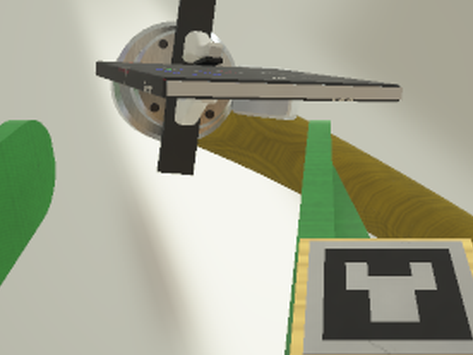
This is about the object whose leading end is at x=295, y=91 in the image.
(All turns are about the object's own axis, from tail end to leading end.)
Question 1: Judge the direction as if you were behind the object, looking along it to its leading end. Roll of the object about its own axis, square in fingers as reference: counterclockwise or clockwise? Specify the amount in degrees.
Clockwise, 7 degrees
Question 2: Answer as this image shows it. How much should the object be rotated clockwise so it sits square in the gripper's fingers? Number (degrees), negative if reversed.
7
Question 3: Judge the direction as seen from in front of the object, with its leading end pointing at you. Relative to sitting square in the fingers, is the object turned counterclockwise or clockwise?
Counterclockwise
